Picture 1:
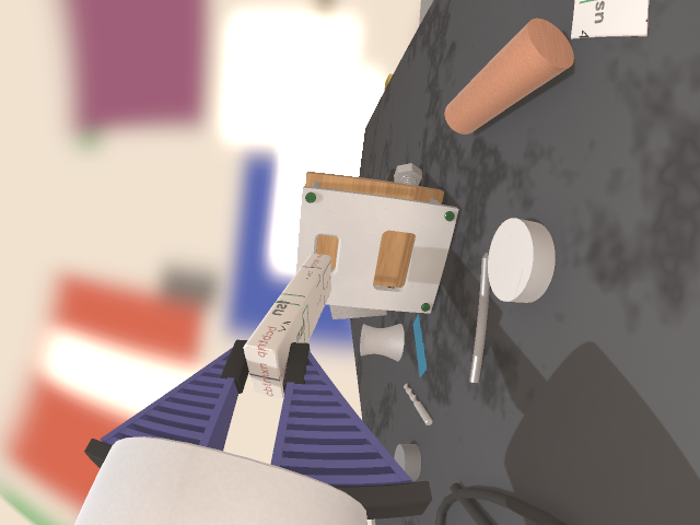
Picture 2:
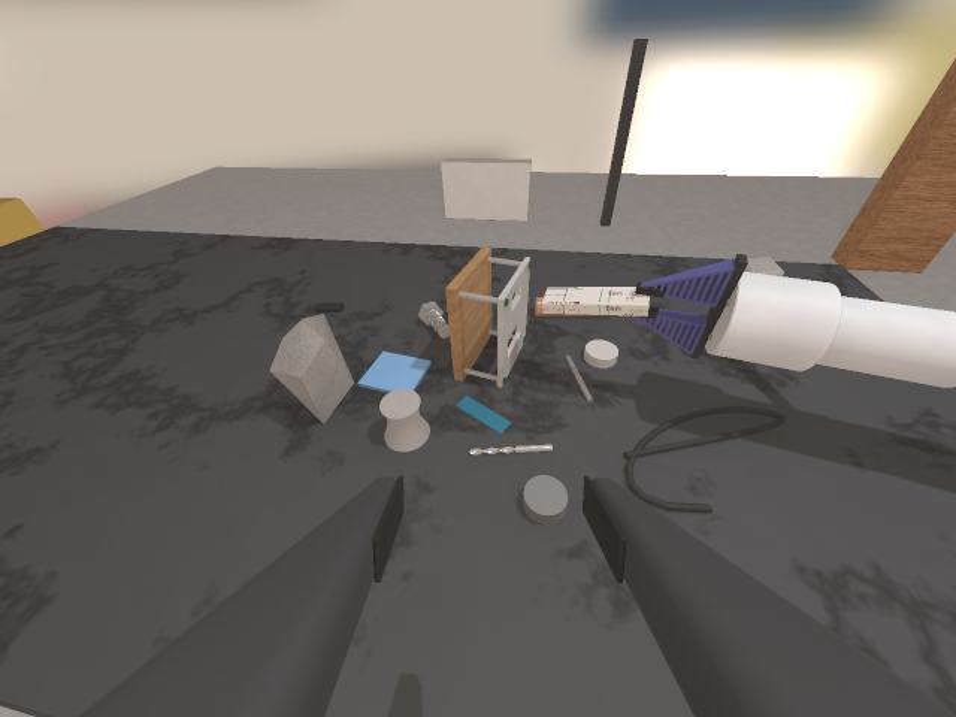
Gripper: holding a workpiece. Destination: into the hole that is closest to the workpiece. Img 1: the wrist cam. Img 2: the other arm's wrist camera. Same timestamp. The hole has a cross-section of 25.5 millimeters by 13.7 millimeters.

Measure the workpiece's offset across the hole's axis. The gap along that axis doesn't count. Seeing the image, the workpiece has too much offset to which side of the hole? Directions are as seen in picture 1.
The left
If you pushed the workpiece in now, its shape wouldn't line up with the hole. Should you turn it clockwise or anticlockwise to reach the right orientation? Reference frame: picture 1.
Turn it clockwise.
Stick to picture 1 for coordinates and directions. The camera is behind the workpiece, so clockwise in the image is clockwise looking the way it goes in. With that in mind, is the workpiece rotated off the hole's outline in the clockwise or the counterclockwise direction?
It's rotated off in the counterclockwise direction.
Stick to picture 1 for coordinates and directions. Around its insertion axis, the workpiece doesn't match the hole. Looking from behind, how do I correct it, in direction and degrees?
Clockwise by 7°
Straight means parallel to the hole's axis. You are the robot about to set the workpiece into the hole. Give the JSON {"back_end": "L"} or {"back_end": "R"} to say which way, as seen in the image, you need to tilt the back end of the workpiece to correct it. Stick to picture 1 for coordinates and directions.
{"back_end": "R"}
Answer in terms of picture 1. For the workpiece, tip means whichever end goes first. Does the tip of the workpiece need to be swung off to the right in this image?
No.
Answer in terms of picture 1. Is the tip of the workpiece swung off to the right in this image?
Yes.
